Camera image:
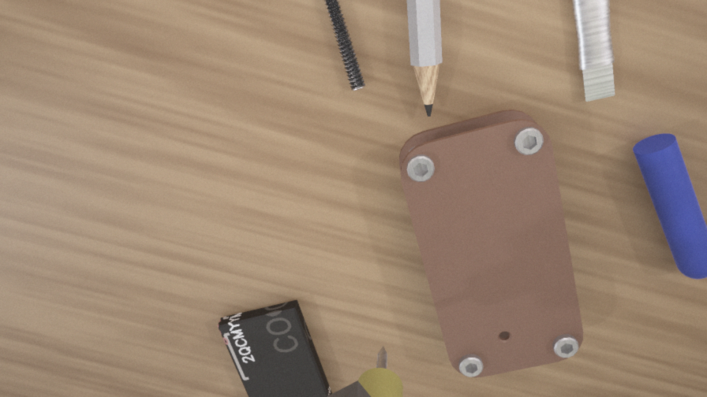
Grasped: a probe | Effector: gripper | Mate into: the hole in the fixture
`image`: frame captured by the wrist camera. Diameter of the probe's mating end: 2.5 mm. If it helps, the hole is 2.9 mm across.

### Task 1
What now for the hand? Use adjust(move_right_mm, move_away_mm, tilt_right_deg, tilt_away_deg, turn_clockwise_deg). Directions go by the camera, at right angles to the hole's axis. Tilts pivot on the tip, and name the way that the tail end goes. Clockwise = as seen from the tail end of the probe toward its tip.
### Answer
adjust(32.3, 11.2, 3, 3, 0)
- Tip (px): [383, 346]
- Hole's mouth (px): [504, 336]
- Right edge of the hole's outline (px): [510, 336]
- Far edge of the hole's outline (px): [505, 341]
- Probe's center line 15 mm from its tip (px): [380, 383]
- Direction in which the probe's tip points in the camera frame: [0.09, -0.32, 0.94]
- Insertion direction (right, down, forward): [0.03, -0.36, 0.93]
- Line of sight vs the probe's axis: 34 deg
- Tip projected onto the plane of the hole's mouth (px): [382, 321]
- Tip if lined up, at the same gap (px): [513, 362]
